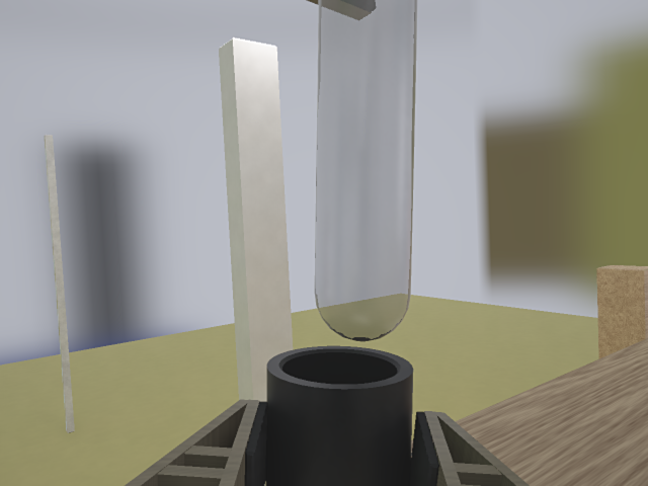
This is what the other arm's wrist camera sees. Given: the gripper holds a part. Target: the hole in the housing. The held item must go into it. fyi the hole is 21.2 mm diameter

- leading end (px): (361, 339)
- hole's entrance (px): (339, 364)
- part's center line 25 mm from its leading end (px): (364, 201)
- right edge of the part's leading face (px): (370, 339)
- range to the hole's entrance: 9.5 cm
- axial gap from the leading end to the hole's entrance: 5.0 mm
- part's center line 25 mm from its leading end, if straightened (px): (364, 201)
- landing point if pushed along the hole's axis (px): (360, 366)
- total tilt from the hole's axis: 0°
